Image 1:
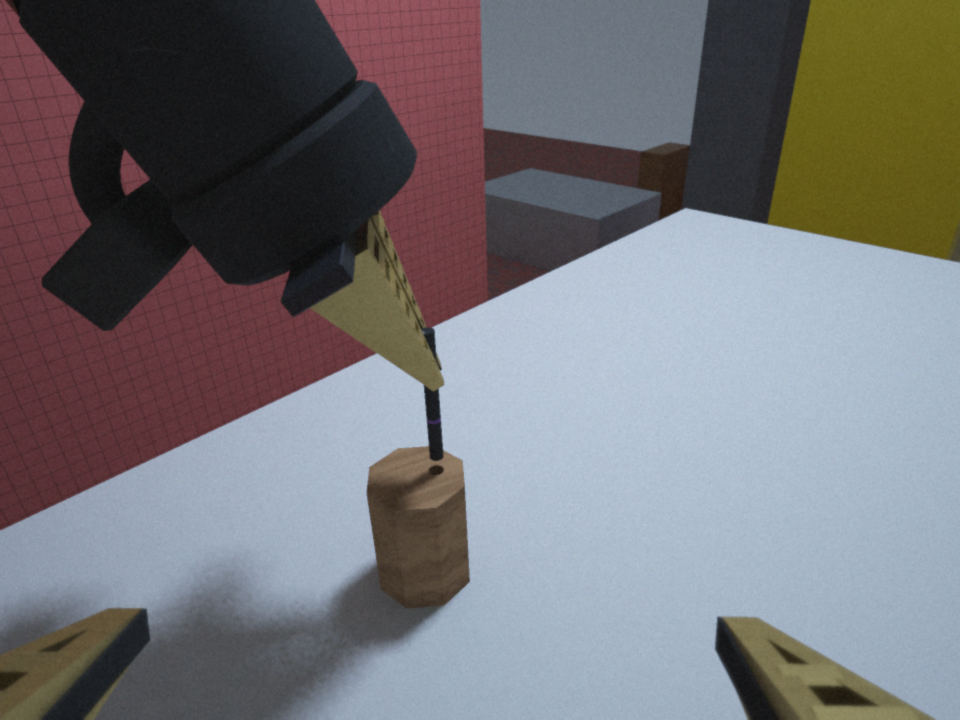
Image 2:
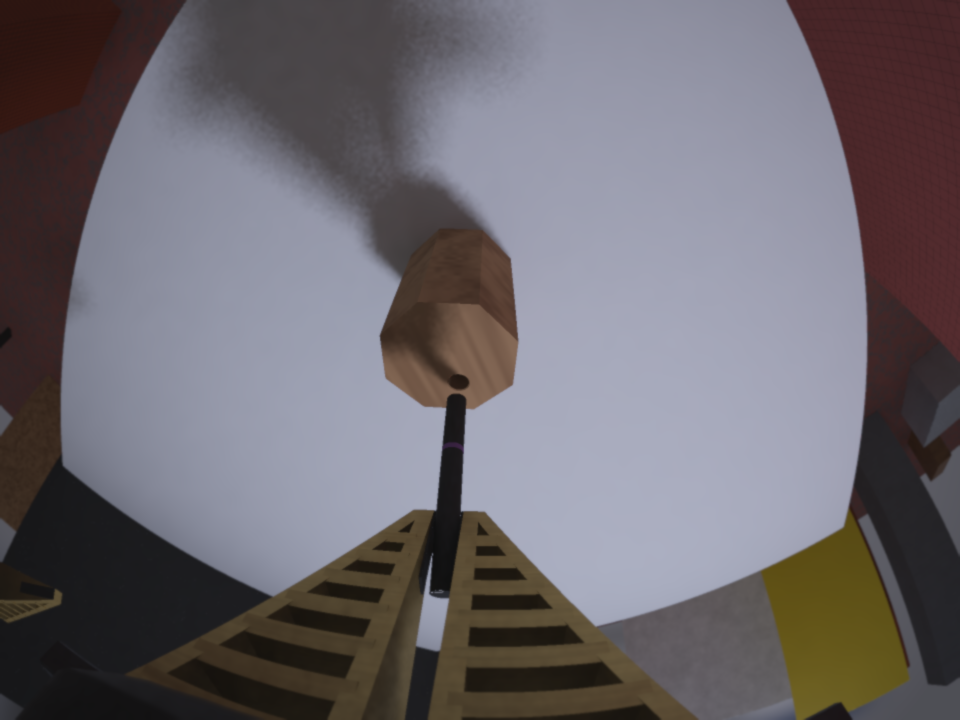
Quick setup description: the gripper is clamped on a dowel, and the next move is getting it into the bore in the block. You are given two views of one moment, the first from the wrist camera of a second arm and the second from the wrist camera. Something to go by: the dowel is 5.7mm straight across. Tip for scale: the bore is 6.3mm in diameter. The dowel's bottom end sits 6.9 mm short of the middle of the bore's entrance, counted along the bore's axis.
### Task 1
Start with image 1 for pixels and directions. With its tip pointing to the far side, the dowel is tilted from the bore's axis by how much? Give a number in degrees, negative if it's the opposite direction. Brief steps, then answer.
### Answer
Tip at (436, 456)
50 mm back along its center line: (428, 348)
If it were straight, that would be at (428, 349)
The difference has a component of 0.7 px to the far side
At about 1.29 px/mm, that's 0.7 / 1.29 = 0.5 mm
Its tail end leans asin(0.5 / 50) = 1° that way, so its tip points to the near side
=> -1
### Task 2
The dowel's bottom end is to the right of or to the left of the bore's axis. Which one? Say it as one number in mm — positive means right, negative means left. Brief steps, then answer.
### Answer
Tip at (436, 456), bore at (436, 469)
Gap along the axis ≈ 6.9 mm
Pushed straight in, it lands at (437, 469)
Its miss has a component of 1.7 px right
Scale that way ≈ 2.43 px/mm
Offset = 1.7 / 2.43 = 0.7 mm
=> 0.7
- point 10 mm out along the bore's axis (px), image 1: (434, 450)
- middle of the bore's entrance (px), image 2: (458, 382)
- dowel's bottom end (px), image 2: (456, 400)
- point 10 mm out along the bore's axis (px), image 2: (456, 406)
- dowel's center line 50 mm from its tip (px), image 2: (445, 563)
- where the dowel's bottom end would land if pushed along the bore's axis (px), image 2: (458, 384)
